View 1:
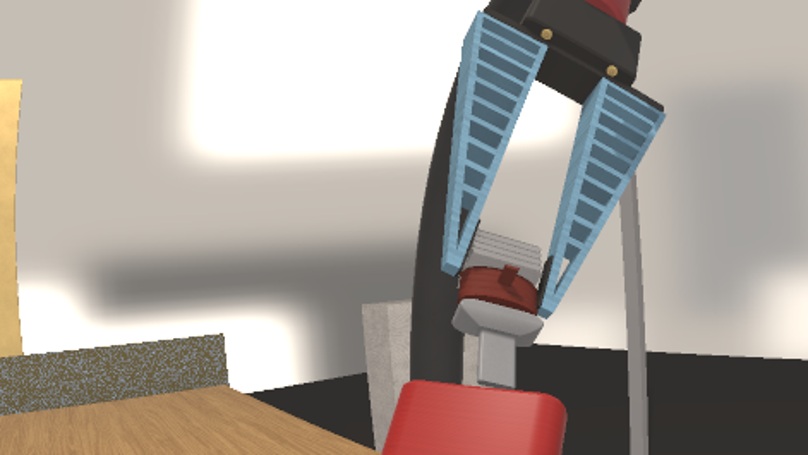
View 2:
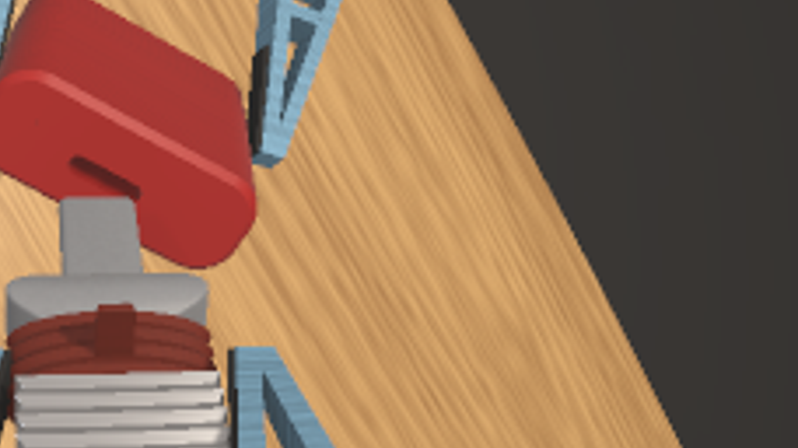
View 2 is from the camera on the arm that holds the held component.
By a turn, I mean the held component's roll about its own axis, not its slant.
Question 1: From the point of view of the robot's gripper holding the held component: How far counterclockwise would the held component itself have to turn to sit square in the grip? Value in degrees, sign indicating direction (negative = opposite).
7
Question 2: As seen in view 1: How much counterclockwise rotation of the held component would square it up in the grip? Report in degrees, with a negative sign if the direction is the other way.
-7
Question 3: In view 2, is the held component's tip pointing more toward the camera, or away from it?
Away
